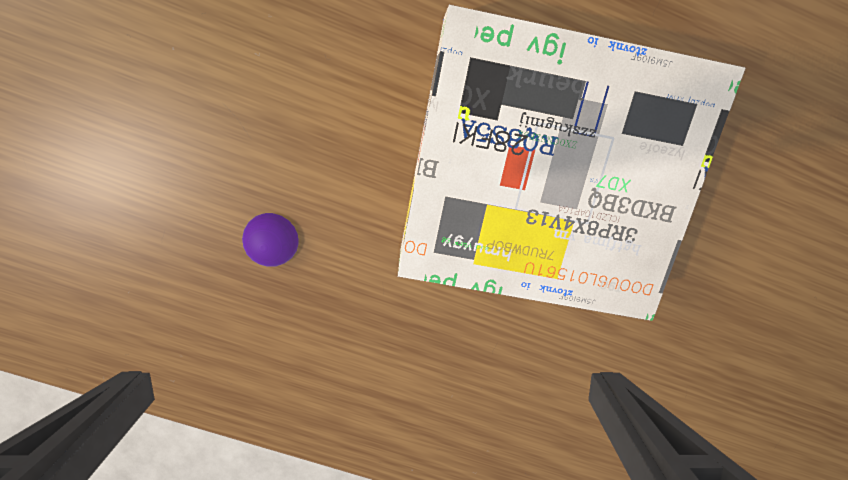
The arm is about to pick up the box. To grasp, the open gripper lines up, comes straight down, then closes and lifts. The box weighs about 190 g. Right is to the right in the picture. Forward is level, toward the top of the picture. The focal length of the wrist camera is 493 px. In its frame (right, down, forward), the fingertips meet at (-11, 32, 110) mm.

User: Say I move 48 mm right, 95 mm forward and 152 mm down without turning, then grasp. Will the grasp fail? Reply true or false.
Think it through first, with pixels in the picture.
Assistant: Open fingertips: (394, 11) and (605, 13)
Their height above the table: 30 mm
Way in: clear.
The fingers overlap it by 15 mm from their tips.
They meet a corner or a slope.
That's too steep for friction to hold.
Answer: true
